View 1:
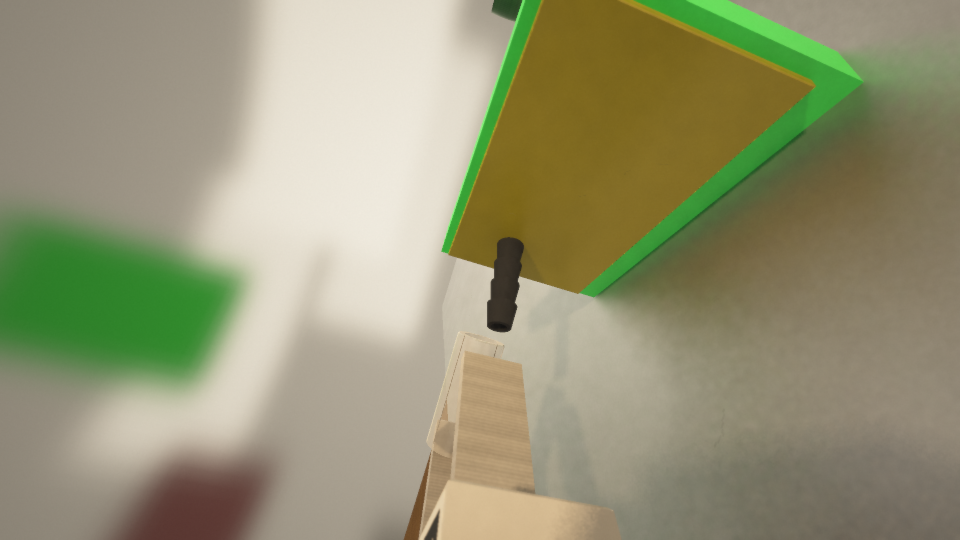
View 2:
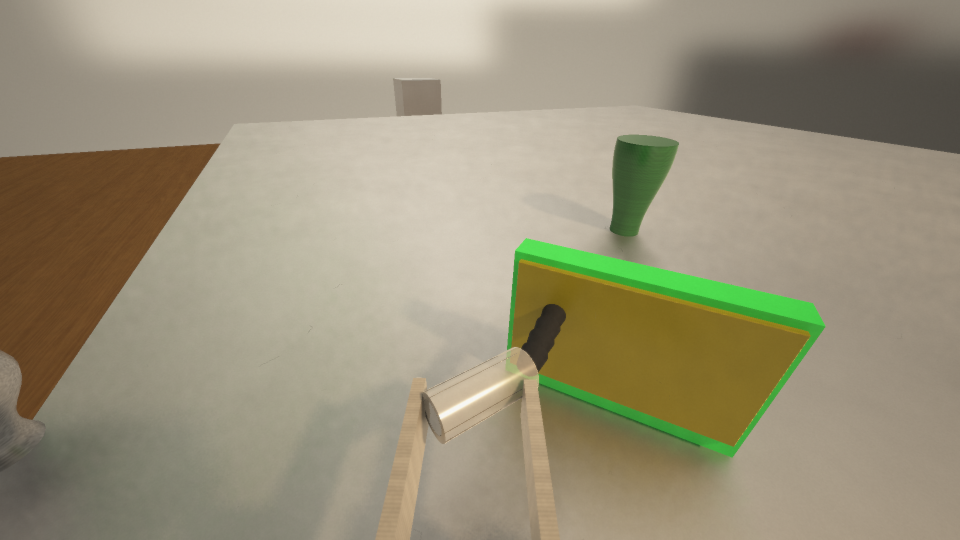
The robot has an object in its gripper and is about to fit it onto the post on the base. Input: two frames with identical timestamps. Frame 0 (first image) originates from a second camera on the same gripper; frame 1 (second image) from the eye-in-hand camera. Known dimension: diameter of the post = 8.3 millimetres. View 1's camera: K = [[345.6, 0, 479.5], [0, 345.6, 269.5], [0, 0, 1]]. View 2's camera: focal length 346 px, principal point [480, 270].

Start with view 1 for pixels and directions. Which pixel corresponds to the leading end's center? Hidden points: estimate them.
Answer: [481, 338]
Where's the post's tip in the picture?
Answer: [499, 327]
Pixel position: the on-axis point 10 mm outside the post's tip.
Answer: [493, 363]
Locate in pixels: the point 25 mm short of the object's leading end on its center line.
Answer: [453, 436]
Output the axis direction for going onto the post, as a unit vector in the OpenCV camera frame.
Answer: [0.16, -0.82, 0.55]
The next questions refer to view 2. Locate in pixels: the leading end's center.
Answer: [524, 368]
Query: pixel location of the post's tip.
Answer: [527, 367]
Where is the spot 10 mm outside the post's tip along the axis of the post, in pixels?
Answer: [514, 393]
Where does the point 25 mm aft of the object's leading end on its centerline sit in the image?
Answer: [442, 412]
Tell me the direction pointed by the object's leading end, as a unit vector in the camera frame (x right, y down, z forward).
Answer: [0.83, -0.27, 0.49]
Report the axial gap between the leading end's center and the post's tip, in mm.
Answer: 4 mm
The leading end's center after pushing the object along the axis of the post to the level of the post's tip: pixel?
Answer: [529, 357]
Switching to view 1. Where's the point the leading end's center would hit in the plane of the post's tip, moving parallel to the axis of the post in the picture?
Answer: [484, 322]
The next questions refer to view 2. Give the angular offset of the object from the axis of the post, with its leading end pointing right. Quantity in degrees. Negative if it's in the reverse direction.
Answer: 28.8
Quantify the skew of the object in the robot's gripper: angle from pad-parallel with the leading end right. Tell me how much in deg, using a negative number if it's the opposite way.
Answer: 54.8
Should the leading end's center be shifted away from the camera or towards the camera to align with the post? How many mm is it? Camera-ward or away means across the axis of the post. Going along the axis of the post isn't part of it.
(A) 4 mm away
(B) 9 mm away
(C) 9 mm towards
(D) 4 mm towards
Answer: A
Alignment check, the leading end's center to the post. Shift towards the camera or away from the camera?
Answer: Away
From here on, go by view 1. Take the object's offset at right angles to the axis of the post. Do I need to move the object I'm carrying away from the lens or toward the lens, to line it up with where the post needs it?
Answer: I need to move it away from the lens.
